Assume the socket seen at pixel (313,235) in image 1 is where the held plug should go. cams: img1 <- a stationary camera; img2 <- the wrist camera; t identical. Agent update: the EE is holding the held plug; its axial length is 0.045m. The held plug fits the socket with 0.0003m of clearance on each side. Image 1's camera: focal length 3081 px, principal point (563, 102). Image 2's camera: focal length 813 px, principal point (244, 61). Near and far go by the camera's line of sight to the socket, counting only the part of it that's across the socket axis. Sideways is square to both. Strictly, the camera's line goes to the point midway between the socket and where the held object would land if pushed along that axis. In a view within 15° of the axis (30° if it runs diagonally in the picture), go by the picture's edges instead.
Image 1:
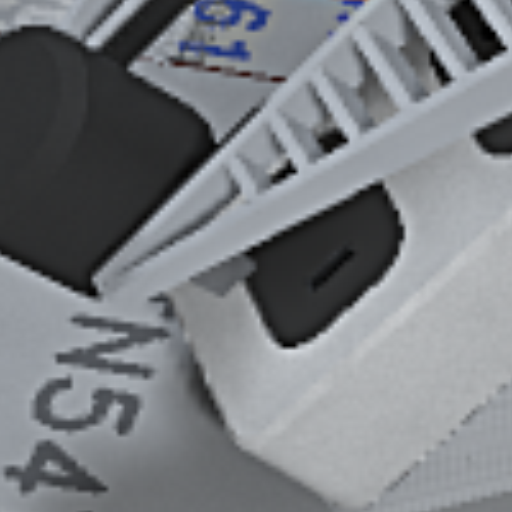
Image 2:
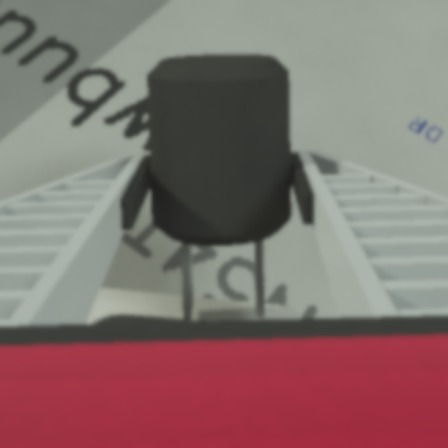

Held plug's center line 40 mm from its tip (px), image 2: (218, 88)
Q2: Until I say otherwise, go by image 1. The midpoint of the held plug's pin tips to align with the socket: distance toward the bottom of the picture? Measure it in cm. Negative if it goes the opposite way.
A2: -0.78
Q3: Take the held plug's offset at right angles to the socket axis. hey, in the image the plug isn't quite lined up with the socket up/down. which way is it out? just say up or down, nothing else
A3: down
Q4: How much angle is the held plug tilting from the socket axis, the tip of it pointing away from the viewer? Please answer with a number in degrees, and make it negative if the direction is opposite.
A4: +6.2
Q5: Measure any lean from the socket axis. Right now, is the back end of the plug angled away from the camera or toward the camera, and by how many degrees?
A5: Toward the camera, 6.2 degrees
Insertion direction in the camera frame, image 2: [-0.10, 0.99, 0.11]
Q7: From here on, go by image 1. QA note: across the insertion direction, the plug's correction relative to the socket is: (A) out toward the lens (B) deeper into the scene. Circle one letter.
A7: A
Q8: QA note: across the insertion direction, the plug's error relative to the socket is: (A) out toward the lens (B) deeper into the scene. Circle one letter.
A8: B
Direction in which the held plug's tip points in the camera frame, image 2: [0.02, 1.00, 0.08]
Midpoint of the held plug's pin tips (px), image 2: (224, 312)
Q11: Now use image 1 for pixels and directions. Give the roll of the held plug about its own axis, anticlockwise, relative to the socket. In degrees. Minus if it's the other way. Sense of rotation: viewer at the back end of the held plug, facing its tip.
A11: 0.0
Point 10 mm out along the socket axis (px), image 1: (264, 201)
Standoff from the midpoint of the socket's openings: 0.20 cm
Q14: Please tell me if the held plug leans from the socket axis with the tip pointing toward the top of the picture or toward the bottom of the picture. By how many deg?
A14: Up, 4.0°
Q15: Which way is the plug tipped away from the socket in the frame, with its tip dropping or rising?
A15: rising
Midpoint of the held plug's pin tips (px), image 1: (220, 245)
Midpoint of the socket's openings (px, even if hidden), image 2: (171, 347)
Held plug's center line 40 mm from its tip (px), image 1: (15, 136)
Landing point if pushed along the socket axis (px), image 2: (223, 322)
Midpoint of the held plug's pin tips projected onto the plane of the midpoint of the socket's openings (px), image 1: (230, 252)
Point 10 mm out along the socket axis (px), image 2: (177, 289)
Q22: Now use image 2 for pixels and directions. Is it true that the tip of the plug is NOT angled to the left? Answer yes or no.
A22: yes
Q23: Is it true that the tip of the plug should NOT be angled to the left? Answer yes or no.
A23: no
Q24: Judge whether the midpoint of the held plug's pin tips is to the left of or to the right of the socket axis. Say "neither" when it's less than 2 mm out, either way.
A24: Right
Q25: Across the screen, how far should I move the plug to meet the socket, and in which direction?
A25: 8.3 mm to the left
